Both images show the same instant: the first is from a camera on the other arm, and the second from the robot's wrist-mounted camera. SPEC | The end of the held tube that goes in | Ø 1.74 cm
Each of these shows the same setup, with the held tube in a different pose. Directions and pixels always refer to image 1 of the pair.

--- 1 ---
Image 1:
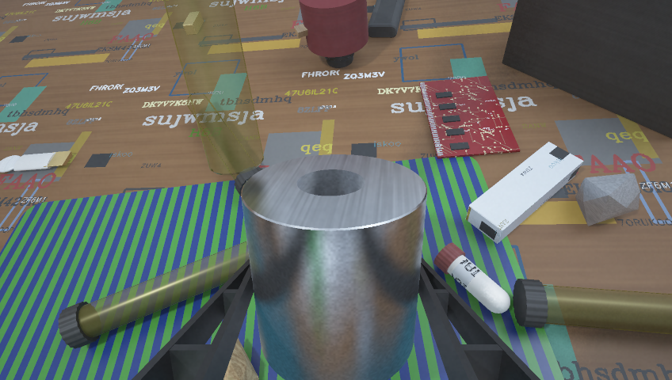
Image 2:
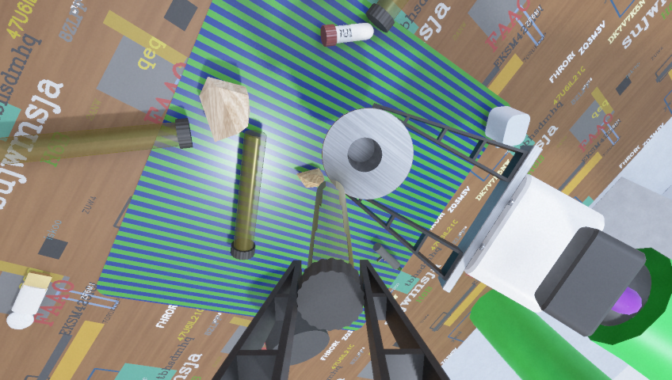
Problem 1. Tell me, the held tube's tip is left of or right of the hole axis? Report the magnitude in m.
Left, 0.029 m

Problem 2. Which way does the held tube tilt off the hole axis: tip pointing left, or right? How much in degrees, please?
Right, 5°
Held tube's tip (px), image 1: (237, 164)
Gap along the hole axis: 0.004 m

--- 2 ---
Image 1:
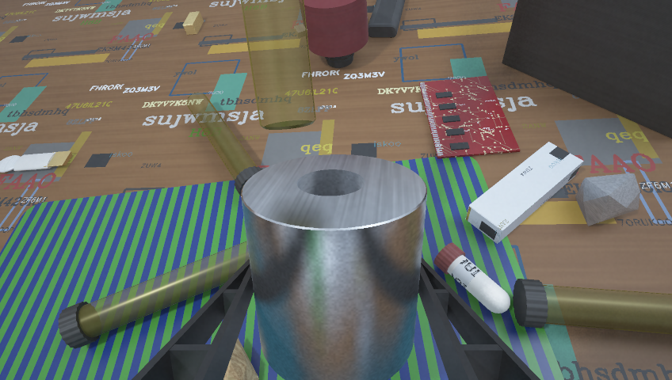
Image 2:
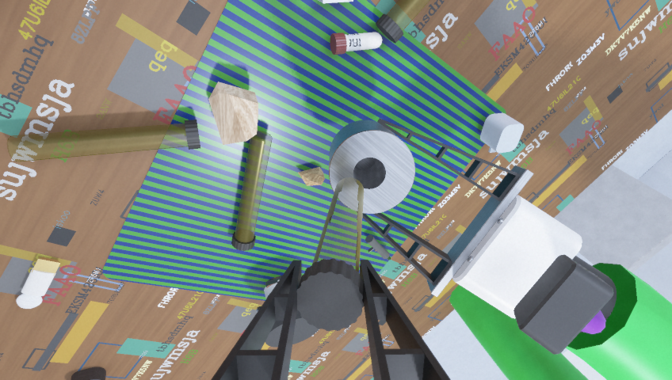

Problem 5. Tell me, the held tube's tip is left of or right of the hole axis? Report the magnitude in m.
Left, 0.012 m

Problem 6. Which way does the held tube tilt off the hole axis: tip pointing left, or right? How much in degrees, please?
Right, 4°
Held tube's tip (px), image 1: (288, 124)
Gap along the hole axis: 0.016 m

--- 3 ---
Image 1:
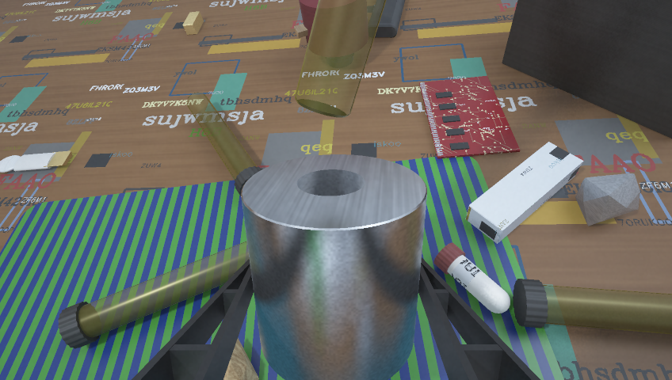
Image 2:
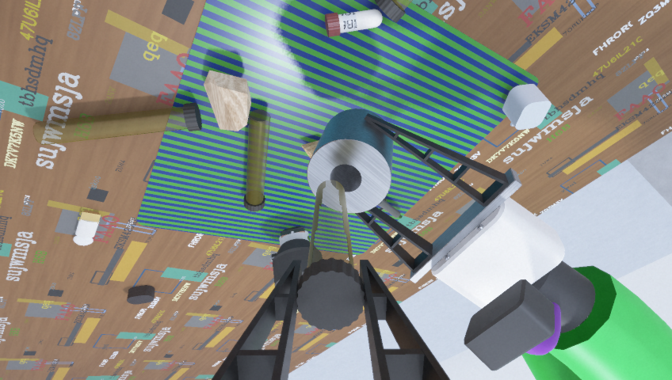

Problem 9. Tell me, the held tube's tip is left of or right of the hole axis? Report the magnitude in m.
Left, 0.002 m

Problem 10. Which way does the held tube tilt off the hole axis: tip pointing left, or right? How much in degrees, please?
Left, 18°
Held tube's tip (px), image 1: (322, 108)
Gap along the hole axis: 0.021 m

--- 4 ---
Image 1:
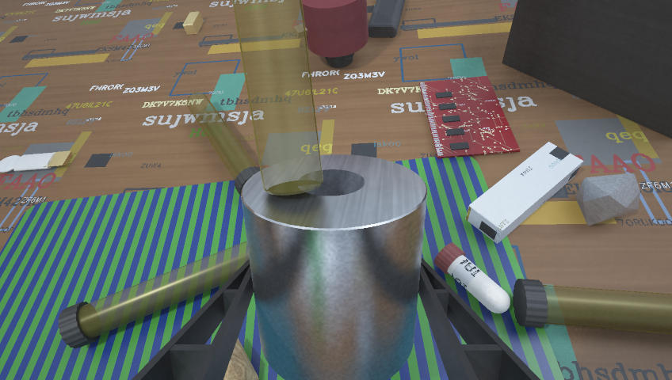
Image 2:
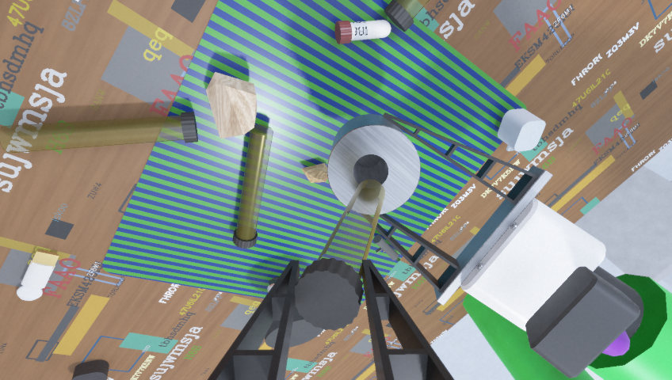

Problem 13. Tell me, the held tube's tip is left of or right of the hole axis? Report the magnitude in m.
Left, 0.011 m

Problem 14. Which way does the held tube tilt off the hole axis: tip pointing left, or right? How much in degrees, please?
Right, 4°
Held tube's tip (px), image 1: (294, 187)
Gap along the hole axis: 0.001 m
